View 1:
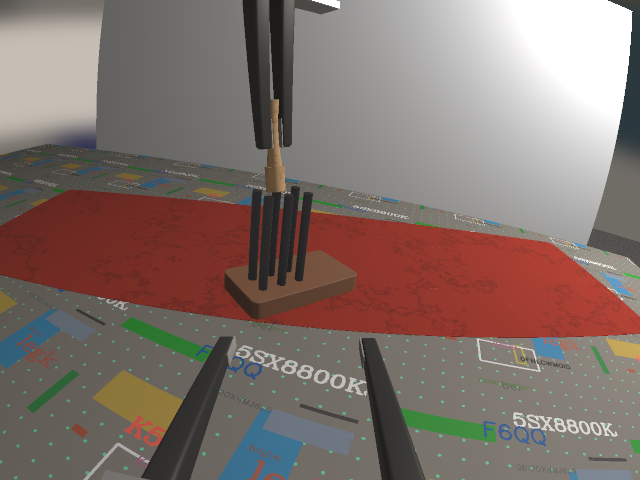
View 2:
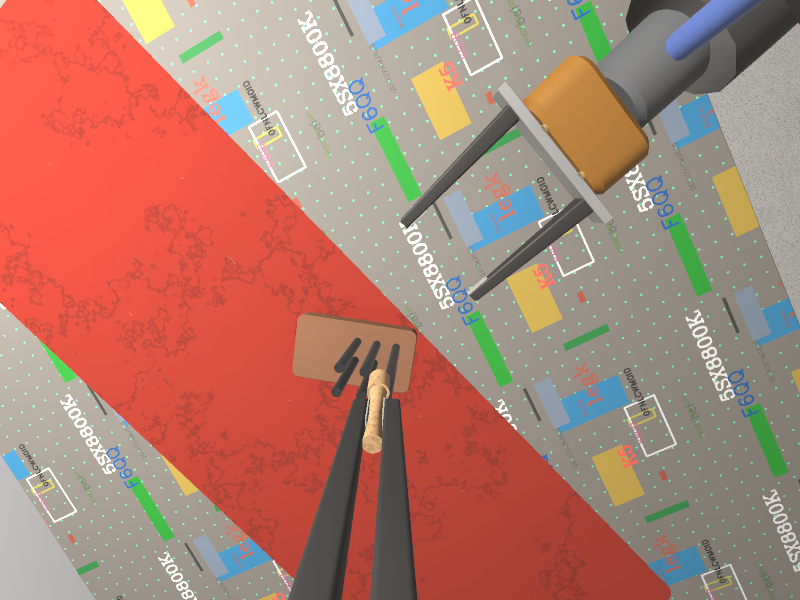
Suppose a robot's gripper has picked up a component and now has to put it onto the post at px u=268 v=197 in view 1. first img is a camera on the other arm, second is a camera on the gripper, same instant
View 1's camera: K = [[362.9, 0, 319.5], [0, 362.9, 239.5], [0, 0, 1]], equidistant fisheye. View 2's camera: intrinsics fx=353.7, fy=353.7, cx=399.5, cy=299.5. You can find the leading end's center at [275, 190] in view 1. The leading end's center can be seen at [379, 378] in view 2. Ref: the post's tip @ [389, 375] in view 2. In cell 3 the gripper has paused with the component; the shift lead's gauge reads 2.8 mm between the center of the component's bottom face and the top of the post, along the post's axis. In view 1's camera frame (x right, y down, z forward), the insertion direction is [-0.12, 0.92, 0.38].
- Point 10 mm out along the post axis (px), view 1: [270, 179]
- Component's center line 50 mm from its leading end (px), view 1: [271, 102]
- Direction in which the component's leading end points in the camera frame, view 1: [0.03, 0.95, 0.31]
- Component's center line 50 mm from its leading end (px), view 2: [372, 441]
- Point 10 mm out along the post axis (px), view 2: [388, 382]
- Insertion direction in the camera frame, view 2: [0.04, -0.12, 0.99]
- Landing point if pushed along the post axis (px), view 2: [380, 376]
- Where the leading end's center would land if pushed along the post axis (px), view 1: [275, 195]
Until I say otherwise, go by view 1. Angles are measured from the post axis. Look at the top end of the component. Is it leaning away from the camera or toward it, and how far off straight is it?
Away from the camera, 6 degrees
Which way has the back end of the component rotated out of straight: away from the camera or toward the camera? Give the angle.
Away from the camera, 6°
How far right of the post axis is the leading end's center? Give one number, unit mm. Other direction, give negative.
+3.7
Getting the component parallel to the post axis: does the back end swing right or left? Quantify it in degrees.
Right, 8°
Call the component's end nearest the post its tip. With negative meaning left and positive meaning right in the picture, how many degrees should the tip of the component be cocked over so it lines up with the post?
-8°
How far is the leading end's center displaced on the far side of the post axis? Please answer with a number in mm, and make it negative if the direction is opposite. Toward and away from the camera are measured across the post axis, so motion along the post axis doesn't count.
+3.7
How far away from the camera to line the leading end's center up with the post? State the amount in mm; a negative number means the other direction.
-3.7
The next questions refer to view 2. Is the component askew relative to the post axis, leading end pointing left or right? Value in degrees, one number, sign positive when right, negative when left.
-5
